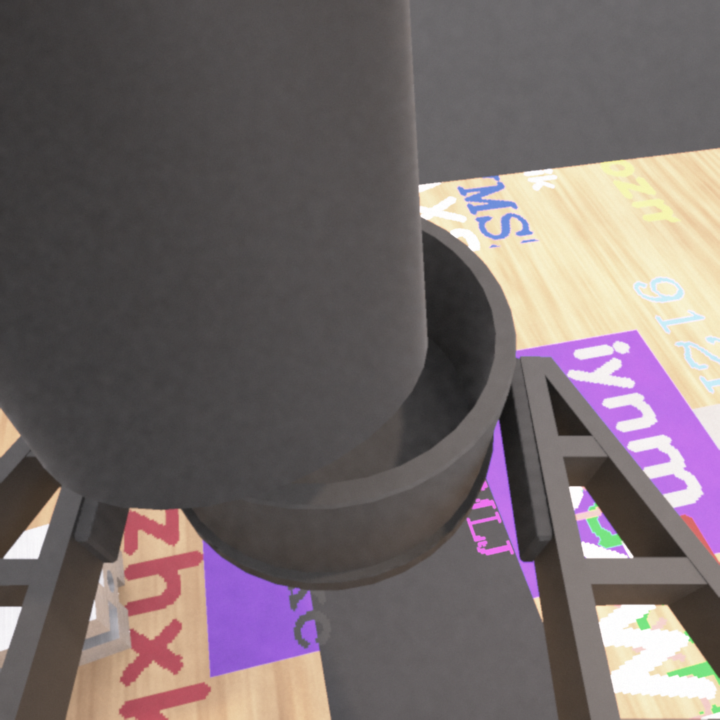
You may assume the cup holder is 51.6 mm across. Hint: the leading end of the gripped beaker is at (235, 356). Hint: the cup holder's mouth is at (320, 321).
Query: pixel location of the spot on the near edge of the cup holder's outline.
(357, 478)

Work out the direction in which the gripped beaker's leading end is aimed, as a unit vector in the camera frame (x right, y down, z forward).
[0.14, 0.80, 0.58]

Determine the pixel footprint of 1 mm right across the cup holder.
6.7

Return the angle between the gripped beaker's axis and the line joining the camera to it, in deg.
57.8°

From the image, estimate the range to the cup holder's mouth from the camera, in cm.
8.7 cm

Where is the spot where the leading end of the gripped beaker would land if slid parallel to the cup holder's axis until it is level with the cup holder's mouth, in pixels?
(250, 406)

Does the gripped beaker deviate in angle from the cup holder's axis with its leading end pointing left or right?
Right

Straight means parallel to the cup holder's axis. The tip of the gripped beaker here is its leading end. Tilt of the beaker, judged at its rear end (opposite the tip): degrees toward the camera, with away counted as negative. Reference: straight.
-19.5°

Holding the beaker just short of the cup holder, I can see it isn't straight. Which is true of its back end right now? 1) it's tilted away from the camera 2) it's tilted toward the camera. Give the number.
1

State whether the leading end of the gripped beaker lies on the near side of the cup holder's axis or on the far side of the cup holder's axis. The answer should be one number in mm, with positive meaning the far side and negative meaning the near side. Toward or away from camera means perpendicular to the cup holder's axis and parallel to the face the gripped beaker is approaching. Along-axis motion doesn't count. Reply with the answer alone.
-12

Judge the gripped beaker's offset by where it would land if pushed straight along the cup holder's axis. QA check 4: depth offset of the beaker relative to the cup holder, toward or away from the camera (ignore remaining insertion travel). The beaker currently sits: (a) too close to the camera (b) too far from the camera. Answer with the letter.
a

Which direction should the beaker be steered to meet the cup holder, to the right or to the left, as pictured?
It should be steered to the right.
